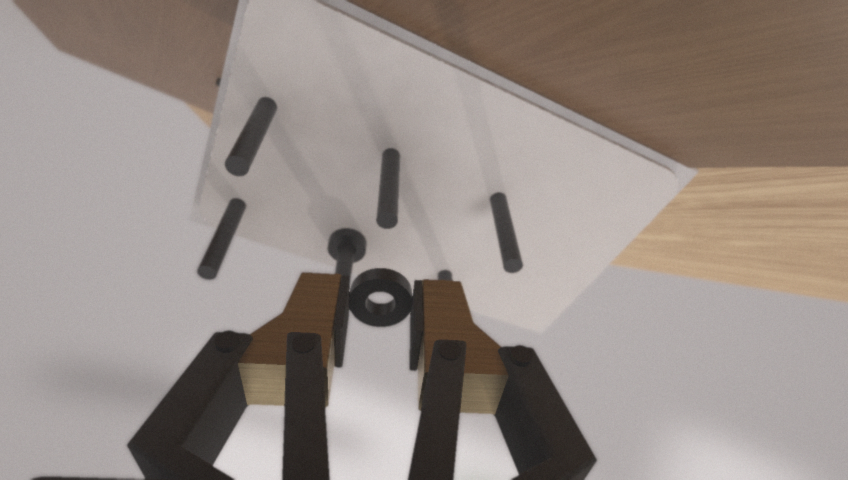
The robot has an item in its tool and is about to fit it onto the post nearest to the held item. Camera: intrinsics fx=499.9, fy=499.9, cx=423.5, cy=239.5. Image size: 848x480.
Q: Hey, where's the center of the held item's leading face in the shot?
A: [381, 291]

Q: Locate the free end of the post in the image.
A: [387, 220]

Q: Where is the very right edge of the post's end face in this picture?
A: [397, 221]

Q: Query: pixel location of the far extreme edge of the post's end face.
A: [386, 229]

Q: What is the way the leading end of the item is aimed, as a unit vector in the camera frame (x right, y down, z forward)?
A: [-0.03, -0.55, 0.83]

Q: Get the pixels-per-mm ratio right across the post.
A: 3.3

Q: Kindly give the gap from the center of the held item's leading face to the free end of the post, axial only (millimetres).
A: 31.4

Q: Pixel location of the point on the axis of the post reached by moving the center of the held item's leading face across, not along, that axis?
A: [382, 296]

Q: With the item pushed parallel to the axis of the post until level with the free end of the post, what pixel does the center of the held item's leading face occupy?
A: [386, 216]

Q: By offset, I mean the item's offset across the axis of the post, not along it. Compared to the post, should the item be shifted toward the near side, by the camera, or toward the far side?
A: Toward the far side, 1.5 mm.

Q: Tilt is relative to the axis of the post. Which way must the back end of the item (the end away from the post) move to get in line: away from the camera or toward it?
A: Away from the camera

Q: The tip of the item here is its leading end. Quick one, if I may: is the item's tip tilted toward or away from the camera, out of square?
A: Away
